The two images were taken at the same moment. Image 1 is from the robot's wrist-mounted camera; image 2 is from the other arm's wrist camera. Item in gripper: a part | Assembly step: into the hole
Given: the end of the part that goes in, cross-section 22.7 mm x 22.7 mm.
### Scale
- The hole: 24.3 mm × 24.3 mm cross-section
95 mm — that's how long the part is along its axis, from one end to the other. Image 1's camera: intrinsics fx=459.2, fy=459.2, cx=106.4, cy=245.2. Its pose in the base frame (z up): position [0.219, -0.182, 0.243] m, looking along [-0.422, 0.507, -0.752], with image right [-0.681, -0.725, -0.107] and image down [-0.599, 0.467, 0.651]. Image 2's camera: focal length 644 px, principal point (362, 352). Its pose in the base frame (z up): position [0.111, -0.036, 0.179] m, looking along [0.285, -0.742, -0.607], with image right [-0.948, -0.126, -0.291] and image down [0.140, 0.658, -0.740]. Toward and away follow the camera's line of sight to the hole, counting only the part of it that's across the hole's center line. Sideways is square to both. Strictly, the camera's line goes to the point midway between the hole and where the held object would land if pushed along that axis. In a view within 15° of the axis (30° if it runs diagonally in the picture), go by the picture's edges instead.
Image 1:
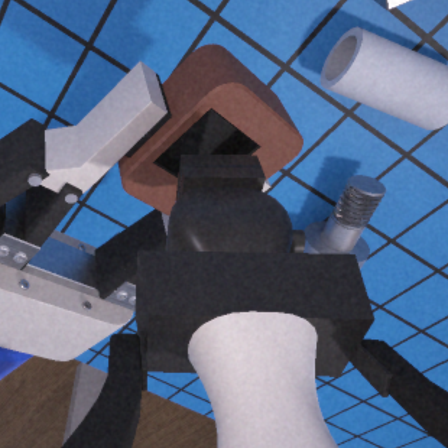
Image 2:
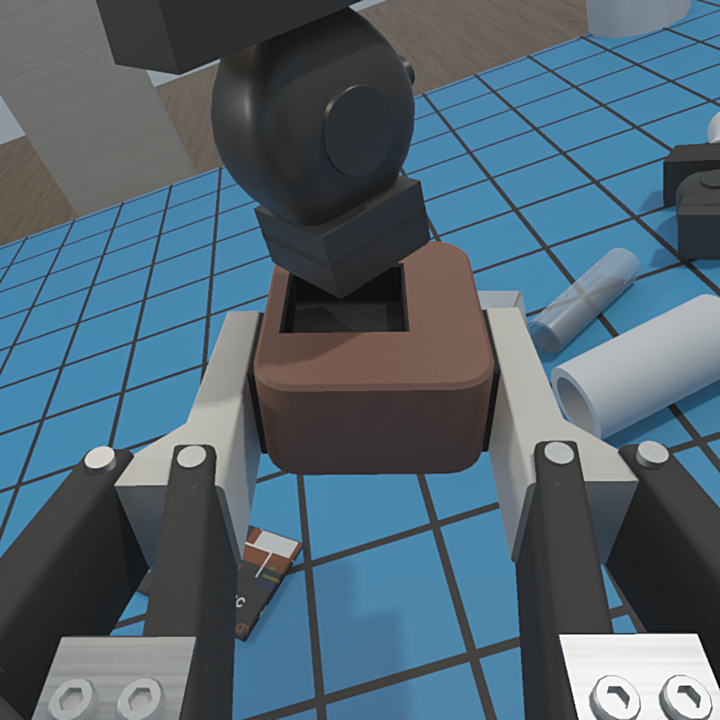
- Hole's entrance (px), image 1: (206, 154)
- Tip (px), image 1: (212, 184)
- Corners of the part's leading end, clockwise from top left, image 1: (182, 154), (254, 155), (240, 211), (175, 210)
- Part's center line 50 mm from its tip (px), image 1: (241, 306)
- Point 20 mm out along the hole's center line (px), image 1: (223, 197)
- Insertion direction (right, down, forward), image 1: [-0.11, -0.77, 0.63]
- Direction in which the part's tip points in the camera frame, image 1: [0.04, -0.68, 0.73]
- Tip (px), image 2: (350, 255)
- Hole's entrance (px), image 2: (345, 295)
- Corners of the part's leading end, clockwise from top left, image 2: (277, 265), (358, 218), (427, 243), (341, 299)
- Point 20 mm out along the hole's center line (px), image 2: (341, 208)
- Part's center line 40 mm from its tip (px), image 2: (292, 38)
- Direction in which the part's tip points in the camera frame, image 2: [0.22, 0.77, 0.60]
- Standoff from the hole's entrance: 11.1 mm
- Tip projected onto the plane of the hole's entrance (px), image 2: (352, 301)
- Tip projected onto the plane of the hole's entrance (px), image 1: (204, 161)
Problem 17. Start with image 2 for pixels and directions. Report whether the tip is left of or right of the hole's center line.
Right
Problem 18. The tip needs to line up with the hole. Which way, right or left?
Left
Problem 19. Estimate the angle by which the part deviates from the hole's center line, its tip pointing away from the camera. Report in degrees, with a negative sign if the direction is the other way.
-2
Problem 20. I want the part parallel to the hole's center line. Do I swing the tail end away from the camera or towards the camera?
Towards
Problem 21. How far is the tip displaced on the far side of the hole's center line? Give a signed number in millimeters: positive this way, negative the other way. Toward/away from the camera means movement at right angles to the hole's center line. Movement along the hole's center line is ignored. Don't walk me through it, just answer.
-2.4
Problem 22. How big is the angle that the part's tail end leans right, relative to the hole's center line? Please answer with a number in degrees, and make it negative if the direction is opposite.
-11
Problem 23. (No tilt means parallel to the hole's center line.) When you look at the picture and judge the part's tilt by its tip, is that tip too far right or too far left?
The tip is too far right.
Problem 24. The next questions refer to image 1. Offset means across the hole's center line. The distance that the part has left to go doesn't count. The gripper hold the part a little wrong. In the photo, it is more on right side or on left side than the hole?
Left side
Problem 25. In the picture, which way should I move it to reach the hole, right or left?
right
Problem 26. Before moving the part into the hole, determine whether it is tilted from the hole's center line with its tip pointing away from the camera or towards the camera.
Away
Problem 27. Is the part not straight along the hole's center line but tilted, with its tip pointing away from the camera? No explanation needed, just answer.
Yes
